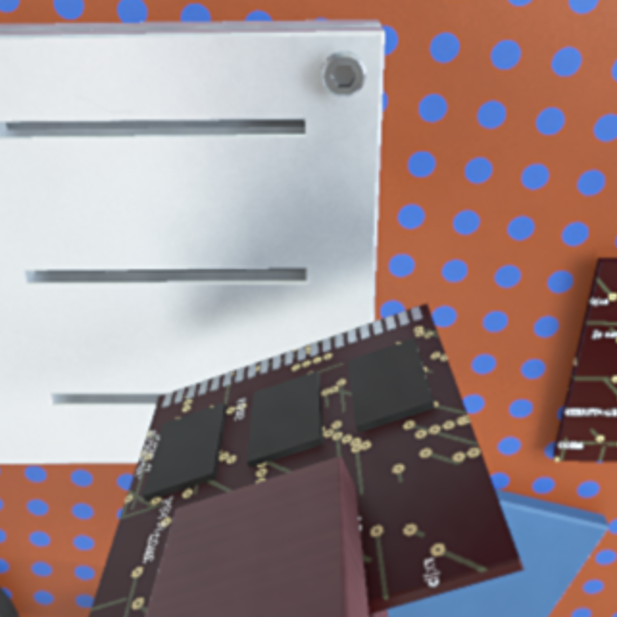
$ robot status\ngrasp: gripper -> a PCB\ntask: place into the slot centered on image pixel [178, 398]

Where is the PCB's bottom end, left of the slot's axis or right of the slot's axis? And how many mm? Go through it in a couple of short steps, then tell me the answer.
Leading end at (291, 354), slot at (178, 398)
Gap along the axis ≈ 8.8 mm
Pushed straight in, it lands at (292, 322)
Its miss has a component of 100.4 px right
Scale that way ≈ 5.95 px/mm
Offset = 100.4 / 5.95 = 16.9 mm
=> Right, 16.9 mm

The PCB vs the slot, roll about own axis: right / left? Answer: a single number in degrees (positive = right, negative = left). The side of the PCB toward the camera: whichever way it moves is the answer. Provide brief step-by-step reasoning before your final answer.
Across its leading end, its midline runs from (162, 398) to (426, 307)
Matched to the slot, that would run from (149, 355) to (433, 352)
So it's rolled about 21° left
=> -21

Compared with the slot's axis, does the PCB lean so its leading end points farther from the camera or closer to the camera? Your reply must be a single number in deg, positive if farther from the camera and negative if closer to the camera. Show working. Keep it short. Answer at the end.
Leading end at (291, 354)
20 mm back along its center line: (289, 437)
If it were straight, that would be at (288, 446)
The difference has a component of 9.3 px closer to the camera
At about 6.13 px/mm, that's 9.3 / 6.13 = 1.5 mm
Its rear end leans asin(1.5 / 20) = 4° that way, so its leading end points farther from the camera
=> 4

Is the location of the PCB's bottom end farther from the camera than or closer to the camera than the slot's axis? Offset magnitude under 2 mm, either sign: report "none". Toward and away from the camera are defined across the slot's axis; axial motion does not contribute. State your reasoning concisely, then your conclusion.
Leading end at (291, 354), slot at (178, 398)
Gap along the axis ≈ 8.8 mm
Pushed straight in, it lands at (292, 322)
Its miss has a component of 91.3 px closer to the camera
Scale that way ≈ 4.86 px/mm
Offset = 91.3 / 4.86 = 18.8 mm
=> Closer
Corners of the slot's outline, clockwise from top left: (49, 394), (307, 393), (307, 403), (51, 404)
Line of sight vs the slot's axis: 40°
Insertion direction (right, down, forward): [0.01, -0.43, 0.90]
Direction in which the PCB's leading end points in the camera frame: [0.00, -0.37, 0.93]
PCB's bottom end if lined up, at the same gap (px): (170, 433)
